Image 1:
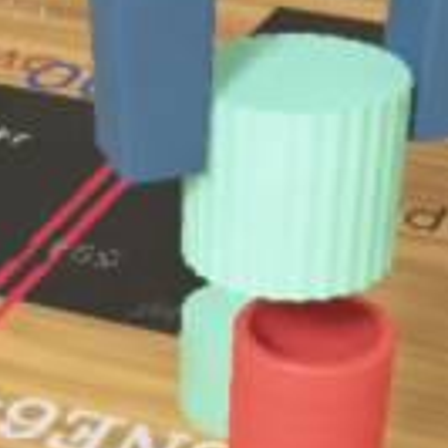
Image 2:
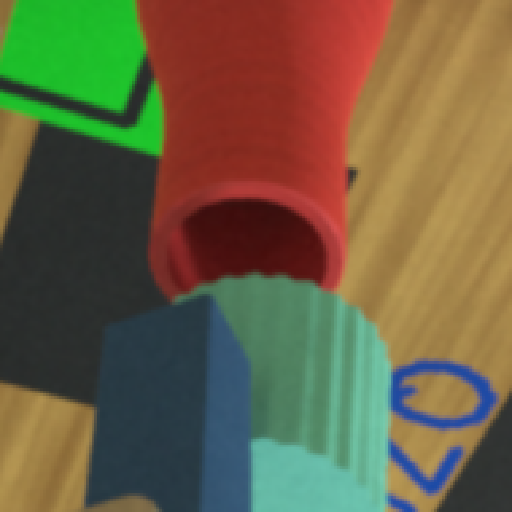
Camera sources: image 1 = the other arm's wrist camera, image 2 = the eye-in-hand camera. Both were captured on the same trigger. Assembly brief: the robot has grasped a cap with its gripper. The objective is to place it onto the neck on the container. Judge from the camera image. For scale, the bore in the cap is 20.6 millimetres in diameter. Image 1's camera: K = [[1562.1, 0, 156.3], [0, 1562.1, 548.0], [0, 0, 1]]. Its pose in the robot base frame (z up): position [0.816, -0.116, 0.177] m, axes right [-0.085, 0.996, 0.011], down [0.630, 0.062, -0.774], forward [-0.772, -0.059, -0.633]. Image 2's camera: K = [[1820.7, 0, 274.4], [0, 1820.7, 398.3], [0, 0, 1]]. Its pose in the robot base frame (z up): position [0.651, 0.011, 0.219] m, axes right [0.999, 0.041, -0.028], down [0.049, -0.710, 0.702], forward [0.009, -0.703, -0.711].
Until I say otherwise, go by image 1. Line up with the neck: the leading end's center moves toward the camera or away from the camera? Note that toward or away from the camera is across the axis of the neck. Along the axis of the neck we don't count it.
Away
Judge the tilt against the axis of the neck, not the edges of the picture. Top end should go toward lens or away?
toward
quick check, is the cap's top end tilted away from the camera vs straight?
yes
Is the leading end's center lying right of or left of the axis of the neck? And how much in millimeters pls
Left, 3.9 mm
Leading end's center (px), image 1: [287, 250]
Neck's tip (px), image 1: [314, 326]
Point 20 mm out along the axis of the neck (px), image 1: [327, 175]
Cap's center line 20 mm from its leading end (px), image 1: [297, 83]
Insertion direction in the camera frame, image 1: [-0.01, 0.77, 0.63]
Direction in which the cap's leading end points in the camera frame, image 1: [0.00, 0.80, 0.60]
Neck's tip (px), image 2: [247, 261]
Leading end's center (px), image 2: [266, 367]
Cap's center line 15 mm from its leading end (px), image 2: [254, 479]
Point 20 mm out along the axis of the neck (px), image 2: [239, 398]
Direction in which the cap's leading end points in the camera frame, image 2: [0.07, -0.71, 0.70]
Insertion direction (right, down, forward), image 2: [0.03, -0.70, 0.71]
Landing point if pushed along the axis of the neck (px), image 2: [269, 291]
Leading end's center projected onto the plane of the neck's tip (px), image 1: [281, 335]
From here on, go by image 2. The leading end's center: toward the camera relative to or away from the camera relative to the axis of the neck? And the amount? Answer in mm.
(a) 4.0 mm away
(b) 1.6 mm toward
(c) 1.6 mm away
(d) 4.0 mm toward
a
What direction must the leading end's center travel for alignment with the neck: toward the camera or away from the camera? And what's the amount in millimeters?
Toward, 4.0 mm
